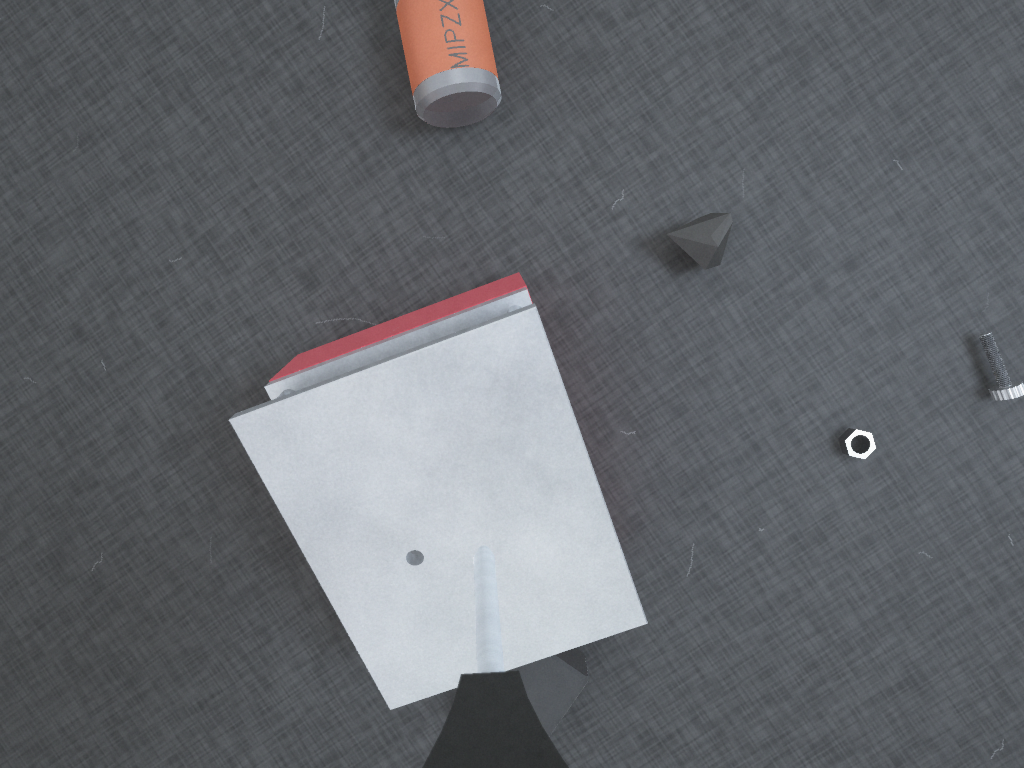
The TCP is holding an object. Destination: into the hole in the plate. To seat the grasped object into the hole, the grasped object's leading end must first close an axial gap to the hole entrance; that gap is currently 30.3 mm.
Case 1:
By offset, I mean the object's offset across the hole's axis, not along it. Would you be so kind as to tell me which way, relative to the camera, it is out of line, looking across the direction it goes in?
Toward the camera
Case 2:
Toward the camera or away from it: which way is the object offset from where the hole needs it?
Toward
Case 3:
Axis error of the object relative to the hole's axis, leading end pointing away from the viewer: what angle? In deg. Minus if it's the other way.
-1
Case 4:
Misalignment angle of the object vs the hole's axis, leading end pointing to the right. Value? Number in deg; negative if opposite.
-1
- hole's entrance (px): (414, 557)
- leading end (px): (483, 550)
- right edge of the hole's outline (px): (423, 558)
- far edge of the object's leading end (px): (483, 555)
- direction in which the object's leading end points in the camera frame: [-0.08, -0.32, 0.94]
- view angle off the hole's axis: 35°
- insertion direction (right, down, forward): [-0.06, -0.30, 0.95]
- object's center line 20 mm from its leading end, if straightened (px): (485, 612)
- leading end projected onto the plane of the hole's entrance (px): (482, 484)
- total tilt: 2°
